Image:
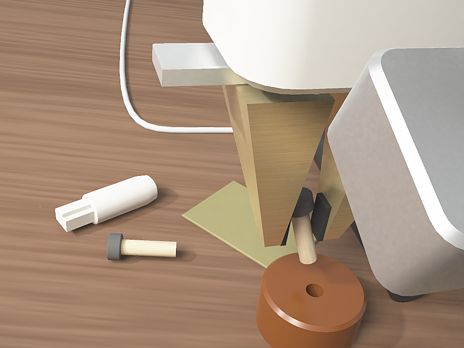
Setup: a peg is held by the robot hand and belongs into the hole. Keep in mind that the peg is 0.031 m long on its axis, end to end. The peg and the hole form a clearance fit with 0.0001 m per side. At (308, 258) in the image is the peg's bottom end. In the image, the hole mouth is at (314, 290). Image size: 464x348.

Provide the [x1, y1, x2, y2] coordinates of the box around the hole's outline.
[305, 283, 323, 297]

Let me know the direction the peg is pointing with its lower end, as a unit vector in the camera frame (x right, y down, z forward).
[0.22, 0.83, 0.51]

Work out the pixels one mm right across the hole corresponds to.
2.5

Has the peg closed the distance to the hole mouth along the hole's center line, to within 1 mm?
No

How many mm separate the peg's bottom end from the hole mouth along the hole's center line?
11.9 mm

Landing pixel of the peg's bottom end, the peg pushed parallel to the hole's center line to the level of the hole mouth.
(303, 278)

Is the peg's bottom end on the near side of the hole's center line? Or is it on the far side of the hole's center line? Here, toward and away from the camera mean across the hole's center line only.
Far side

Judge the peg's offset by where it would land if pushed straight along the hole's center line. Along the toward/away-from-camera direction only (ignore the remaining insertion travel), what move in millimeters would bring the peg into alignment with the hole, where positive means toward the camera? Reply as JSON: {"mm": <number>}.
{"mm": 4.7}

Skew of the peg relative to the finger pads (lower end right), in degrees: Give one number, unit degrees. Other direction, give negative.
17

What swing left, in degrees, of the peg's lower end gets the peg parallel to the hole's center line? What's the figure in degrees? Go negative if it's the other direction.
19

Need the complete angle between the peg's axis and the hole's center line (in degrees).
19
